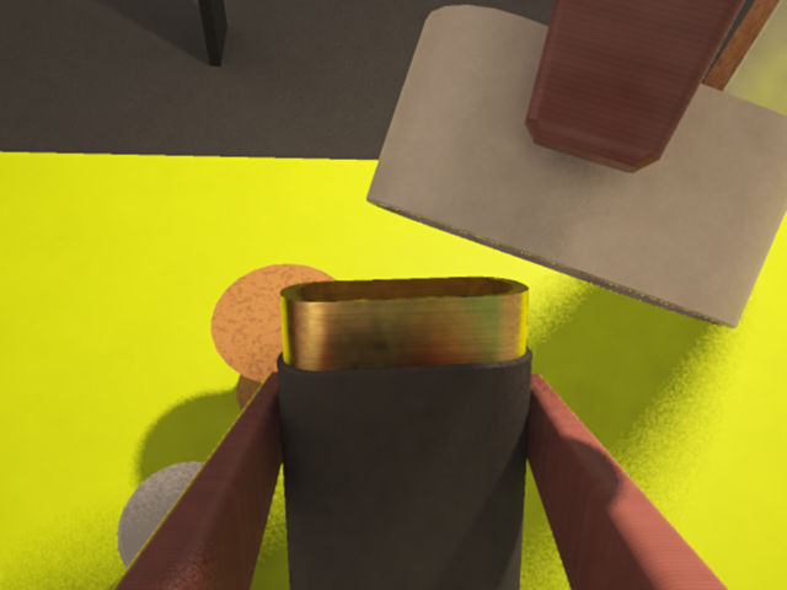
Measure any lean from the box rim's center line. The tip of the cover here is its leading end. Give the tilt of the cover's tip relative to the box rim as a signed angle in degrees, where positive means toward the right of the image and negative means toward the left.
-18.6°

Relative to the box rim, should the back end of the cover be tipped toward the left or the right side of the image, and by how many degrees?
Toward the left side, 18.6 degrees

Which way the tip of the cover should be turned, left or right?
It should be turned to the right.

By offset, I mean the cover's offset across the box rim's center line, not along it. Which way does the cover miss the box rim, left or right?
right

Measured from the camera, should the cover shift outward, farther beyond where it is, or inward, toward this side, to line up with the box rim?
Outward

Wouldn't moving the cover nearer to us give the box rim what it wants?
No

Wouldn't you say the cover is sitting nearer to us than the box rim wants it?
Yes

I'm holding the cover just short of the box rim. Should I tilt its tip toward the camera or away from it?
Away from the camera.

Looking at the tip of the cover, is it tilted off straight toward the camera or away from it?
Toward

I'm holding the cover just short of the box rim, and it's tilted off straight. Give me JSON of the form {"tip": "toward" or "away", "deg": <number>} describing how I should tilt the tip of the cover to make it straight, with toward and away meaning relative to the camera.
{"tip": "away", "deg": 8.8}
